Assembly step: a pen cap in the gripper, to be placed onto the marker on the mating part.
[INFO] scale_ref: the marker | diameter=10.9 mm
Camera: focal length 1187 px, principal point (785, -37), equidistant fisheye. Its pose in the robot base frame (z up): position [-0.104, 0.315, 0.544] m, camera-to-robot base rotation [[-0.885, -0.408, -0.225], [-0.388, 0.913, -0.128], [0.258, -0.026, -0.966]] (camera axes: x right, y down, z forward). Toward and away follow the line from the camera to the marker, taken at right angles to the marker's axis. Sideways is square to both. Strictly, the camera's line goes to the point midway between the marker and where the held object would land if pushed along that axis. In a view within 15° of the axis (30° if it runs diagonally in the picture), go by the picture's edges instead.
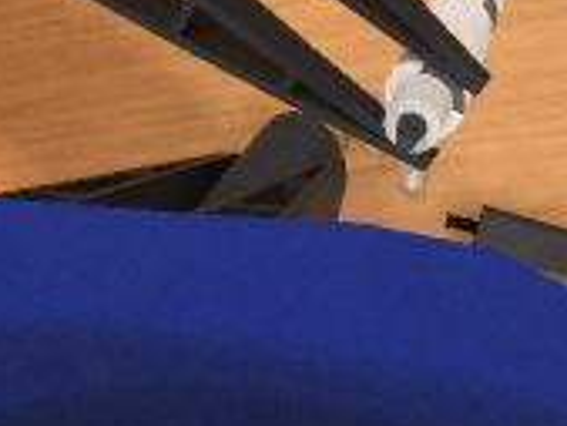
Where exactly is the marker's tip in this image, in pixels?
(404, 143)

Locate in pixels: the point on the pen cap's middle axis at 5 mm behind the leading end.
(291, 164)

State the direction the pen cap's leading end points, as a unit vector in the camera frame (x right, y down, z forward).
[-0.05, -0.29, 0.96]

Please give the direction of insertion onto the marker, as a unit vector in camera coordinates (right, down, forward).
[-0.11, -0.27, 0.96]

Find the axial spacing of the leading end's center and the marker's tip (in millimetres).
0.6 mm

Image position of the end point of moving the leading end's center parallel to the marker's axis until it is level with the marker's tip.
(301, 149)

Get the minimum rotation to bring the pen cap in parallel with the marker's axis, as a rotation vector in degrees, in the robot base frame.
[2, -3, 1]

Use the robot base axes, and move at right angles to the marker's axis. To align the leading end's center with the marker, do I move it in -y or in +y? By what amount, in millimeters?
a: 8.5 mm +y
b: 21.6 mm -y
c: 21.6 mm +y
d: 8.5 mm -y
d

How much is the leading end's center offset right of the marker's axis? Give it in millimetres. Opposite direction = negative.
-14.8

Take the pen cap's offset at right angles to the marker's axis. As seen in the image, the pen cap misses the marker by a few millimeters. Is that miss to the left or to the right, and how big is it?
To the left, 14.8 mm

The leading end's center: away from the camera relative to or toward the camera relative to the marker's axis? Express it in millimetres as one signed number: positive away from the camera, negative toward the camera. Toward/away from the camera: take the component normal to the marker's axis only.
10.6

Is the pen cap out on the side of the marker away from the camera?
Yes

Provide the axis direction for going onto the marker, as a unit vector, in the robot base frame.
[0.00, -0.33, -0.95]
